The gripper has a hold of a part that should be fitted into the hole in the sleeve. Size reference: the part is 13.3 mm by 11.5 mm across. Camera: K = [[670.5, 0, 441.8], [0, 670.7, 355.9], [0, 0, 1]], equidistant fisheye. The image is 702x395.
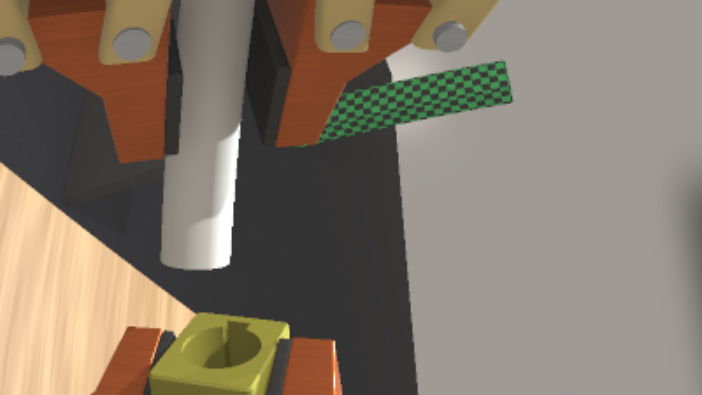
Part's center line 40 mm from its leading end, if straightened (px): (188, 8)

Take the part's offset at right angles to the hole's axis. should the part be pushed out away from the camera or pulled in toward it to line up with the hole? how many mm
pulled in toward the camera, 11.1 mm

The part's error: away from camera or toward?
Away from the camera.
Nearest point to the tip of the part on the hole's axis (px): (216, 288)
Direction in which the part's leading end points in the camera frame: [-0.14, 0.93, 0.35]
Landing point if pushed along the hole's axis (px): (199, 315)

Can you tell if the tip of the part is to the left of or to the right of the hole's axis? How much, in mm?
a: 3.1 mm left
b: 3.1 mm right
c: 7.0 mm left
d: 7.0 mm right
a

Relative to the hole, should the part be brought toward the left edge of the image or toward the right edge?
It should be brought toward the right edge.

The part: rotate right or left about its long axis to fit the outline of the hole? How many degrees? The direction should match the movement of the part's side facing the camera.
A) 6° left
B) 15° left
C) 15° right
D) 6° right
B
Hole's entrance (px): (221, 346)
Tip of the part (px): (195, 260)
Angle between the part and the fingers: 40°
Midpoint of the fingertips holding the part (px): (210, 108)
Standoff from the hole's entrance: 10.0 mm
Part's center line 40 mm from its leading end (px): (216, 10)

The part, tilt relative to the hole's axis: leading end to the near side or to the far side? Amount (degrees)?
Near side, 9°

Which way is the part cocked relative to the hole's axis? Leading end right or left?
Left
